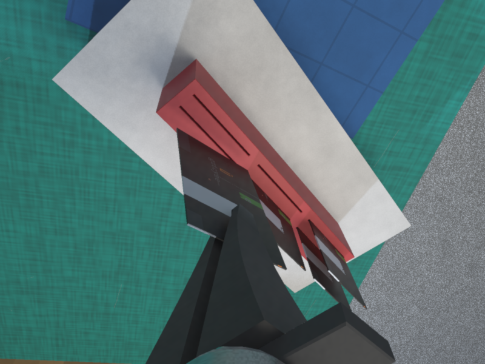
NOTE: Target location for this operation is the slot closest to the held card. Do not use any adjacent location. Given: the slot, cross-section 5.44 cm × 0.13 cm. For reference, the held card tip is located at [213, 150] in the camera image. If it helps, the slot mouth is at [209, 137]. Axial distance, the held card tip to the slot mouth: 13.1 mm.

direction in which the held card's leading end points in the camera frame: [-0.19, -0.55, 0.81]
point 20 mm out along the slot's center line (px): [210, 152]
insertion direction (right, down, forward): [-0.09, -0.54, 0.84]
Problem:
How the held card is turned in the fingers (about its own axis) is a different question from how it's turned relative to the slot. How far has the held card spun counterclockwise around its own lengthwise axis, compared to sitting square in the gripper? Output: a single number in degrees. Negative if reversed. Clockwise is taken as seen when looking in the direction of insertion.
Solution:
+7
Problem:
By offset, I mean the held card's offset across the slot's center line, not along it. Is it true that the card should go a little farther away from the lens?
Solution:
No
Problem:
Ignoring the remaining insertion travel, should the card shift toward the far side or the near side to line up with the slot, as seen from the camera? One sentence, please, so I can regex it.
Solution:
It should shift toward the near side.
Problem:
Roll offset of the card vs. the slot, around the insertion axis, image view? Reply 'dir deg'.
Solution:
ccw 13
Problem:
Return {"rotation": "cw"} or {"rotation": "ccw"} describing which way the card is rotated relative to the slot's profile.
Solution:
{"rotation": "ccw"}
